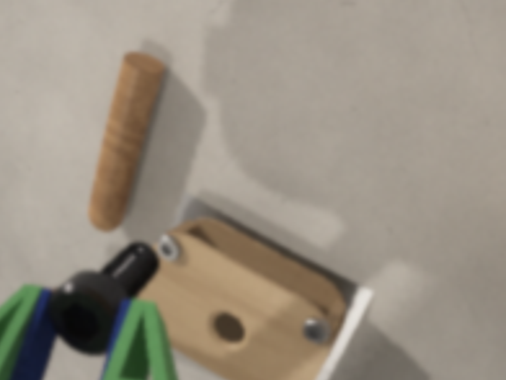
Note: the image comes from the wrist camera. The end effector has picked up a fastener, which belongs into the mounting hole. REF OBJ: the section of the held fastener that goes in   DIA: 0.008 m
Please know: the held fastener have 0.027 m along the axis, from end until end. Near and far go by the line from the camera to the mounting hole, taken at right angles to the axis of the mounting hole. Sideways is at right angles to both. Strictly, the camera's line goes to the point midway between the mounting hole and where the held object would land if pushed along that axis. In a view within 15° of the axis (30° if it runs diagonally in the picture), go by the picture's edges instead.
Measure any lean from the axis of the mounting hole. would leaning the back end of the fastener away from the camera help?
yes

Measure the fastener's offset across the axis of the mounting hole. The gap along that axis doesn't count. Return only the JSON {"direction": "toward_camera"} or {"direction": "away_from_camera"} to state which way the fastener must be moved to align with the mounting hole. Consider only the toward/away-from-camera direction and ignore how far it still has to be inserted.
{"direction": "away_from_camera"}

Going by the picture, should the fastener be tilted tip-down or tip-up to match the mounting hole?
tip-down

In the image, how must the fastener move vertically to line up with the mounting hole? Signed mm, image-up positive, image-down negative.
-23.9 mm
